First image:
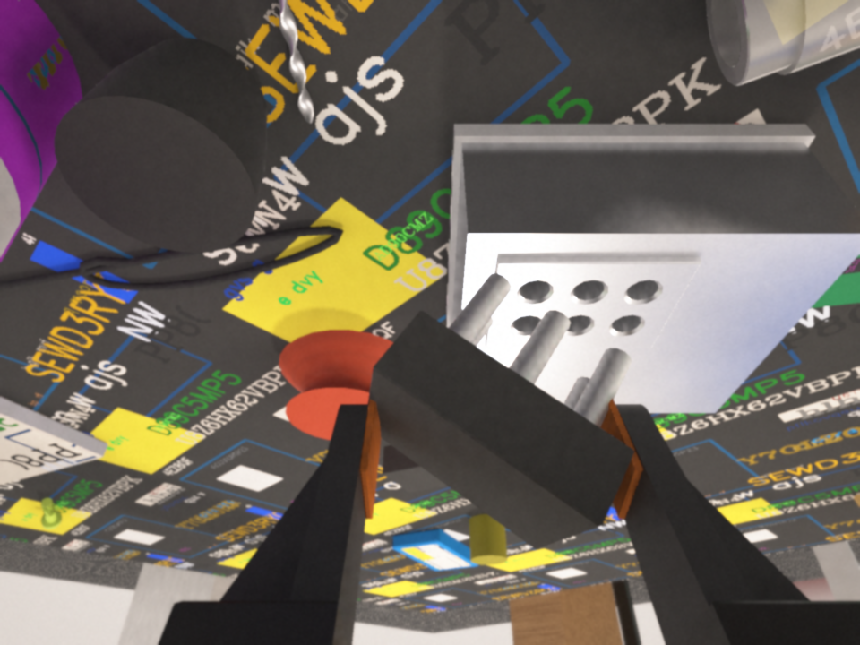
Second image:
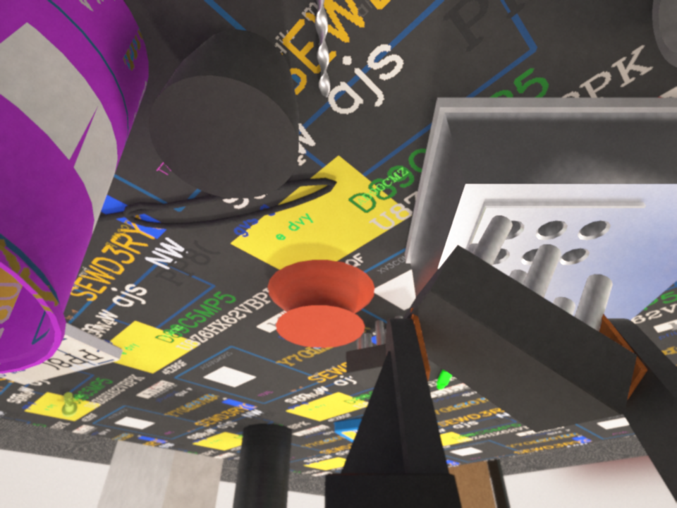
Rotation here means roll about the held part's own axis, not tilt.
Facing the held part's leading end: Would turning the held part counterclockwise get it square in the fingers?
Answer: No
